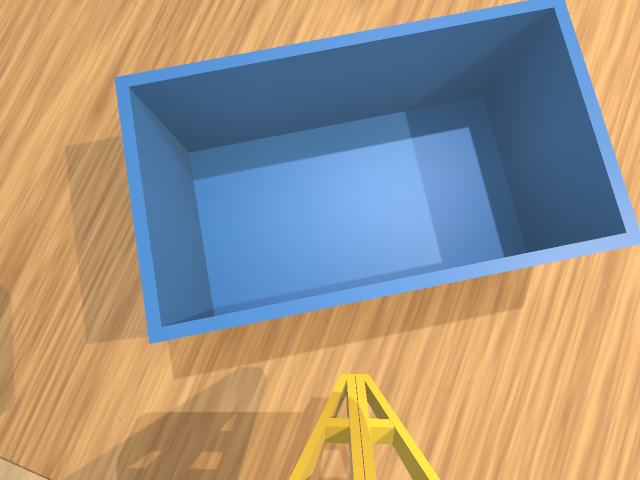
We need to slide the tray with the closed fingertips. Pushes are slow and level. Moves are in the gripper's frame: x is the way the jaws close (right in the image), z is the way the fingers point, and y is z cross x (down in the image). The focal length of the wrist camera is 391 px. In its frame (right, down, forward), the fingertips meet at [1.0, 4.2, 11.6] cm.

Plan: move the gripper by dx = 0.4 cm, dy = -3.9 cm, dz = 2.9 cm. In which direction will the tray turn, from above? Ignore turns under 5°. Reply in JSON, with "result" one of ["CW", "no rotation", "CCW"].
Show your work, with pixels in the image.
The push goes from [354, 381] to [365, 219].
In the image, it goes mostly up.
The center of mass is at [358, 189]. Projected to the push's height, it's at [366, 167].
The push's line passes through the center of mass.
Pushing up, through the center of mass, slides it with almost no turn.
Answer: {"result": "no rotation"}

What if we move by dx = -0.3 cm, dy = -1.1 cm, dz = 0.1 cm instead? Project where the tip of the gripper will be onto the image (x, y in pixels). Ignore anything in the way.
[345, 350]

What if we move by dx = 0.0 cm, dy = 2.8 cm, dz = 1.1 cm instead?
[348, 412]

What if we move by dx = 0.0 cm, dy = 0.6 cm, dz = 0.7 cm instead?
[352, 376]

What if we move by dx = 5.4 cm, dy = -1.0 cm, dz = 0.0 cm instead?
[544, 358]

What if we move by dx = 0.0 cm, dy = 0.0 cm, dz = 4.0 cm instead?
[347, 299]

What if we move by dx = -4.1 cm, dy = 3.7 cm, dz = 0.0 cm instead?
[230, 457]
